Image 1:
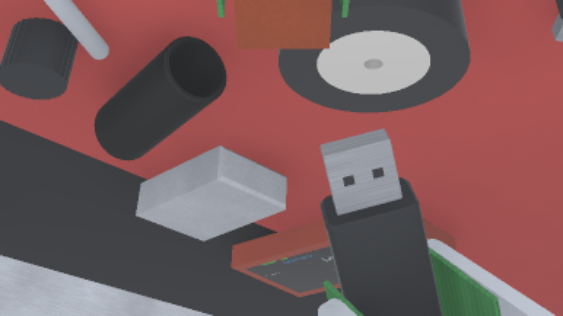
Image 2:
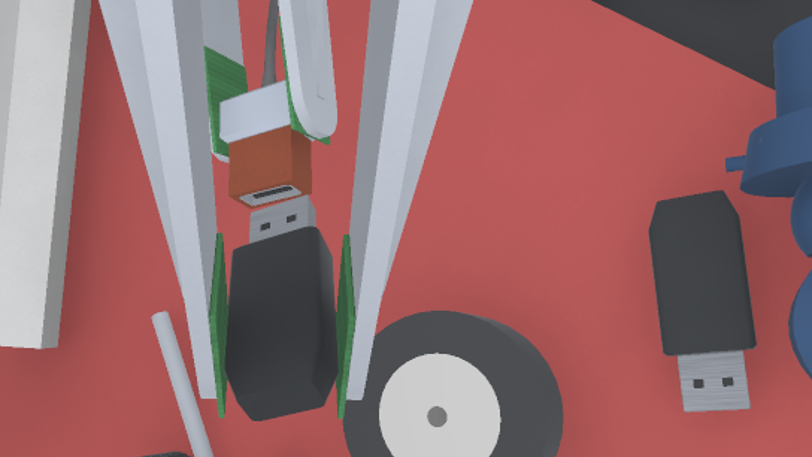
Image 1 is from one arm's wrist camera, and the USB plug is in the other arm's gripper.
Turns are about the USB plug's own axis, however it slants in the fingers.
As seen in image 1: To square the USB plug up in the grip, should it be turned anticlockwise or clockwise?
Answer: anticlockwise

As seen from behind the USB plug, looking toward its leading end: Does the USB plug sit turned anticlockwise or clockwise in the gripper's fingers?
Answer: anticlockwise

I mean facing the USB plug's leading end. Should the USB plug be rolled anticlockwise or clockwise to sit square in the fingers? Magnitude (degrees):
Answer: 22.9° anticlockwise
